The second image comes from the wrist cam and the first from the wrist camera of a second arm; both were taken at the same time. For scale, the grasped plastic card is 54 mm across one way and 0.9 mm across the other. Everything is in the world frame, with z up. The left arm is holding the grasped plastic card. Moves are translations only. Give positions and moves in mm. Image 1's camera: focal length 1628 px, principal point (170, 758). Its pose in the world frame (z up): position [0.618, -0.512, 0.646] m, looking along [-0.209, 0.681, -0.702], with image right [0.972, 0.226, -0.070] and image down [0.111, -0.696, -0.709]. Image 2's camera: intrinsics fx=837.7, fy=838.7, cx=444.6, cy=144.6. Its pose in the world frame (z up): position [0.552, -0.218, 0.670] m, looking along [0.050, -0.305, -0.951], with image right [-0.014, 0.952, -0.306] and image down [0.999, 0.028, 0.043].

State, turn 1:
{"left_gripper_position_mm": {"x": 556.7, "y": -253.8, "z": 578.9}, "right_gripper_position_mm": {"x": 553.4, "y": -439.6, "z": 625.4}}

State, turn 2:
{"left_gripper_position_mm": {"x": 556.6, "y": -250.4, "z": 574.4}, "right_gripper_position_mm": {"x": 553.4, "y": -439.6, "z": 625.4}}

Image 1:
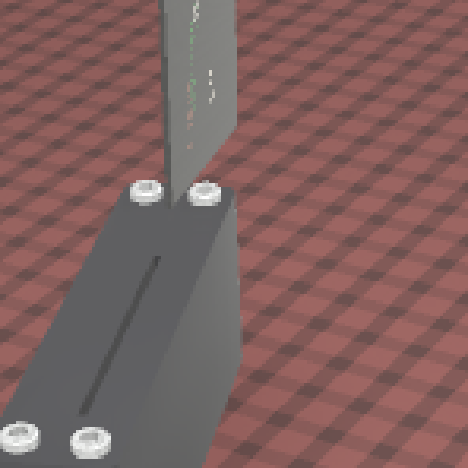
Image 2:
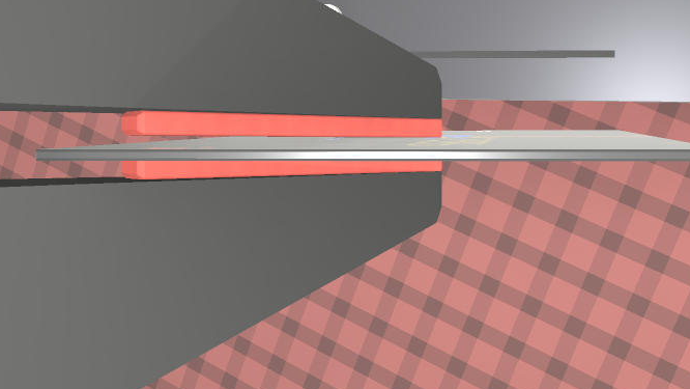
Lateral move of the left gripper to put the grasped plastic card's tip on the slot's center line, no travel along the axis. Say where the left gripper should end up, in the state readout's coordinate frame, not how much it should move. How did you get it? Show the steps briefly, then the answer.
Now at {"x": 556.6, "y": -250.4, "z": 574.4}
Move by {"x": -15.7, "y": -4.3, "z": 0.0}
x: 556.6 - 15.7 = 540.9
y: -250.4 - 4.3 = -254.7
z: 574.4 + 0.0 = 574.4
Answer: {"x": 540.9, "y": -254.7, "z": 574.4}
